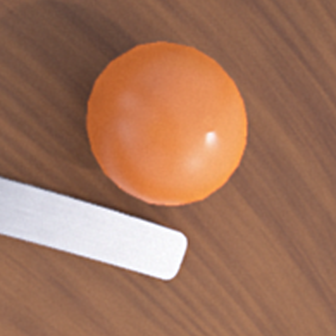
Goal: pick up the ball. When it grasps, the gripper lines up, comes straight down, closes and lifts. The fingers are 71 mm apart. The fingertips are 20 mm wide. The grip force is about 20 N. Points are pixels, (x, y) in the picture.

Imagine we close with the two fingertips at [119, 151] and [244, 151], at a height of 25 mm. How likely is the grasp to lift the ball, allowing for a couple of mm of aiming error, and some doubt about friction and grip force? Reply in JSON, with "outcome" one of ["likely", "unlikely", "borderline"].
{"outcome": "unlikely"}
